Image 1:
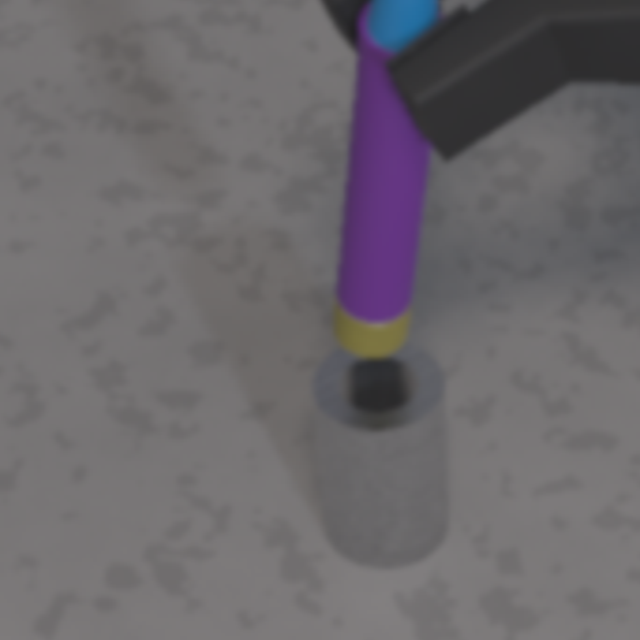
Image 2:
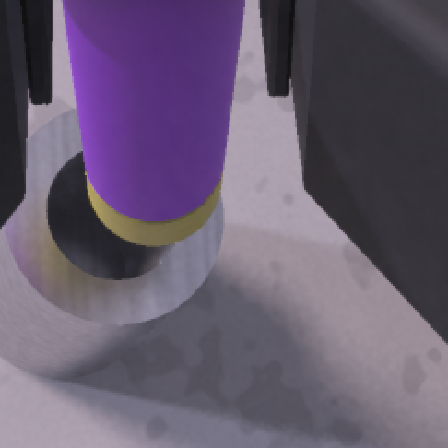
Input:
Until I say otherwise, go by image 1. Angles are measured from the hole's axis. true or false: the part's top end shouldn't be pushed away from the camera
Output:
false
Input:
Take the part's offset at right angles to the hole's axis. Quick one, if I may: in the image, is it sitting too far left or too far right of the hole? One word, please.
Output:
left
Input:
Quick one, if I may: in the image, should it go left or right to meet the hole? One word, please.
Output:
right
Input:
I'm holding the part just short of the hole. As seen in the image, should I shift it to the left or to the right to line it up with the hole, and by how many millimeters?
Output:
To the right, 1.0 mm
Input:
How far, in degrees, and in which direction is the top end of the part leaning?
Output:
5.8° to the right
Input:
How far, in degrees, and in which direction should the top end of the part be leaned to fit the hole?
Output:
5.8° to the left
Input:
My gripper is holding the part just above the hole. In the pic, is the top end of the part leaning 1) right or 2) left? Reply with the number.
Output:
1
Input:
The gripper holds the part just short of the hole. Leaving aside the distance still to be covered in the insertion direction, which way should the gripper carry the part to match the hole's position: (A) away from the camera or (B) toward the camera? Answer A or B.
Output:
B
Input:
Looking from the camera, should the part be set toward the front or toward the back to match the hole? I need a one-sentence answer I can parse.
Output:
It should be set toward the front.
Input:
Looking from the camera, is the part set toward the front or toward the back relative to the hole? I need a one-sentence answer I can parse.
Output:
It is set toward the back.
